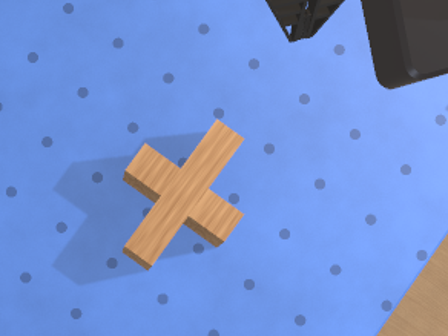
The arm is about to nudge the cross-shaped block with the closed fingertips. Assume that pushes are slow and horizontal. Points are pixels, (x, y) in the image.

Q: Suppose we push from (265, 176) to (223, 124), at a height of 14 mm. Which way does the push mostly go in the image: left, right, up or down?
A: up

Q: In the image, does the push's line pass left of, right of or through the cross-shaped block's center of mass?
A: Right of it

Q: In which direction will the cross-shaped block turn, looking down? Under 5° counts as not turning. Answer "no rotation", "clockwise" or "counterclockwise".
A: counterclockwise
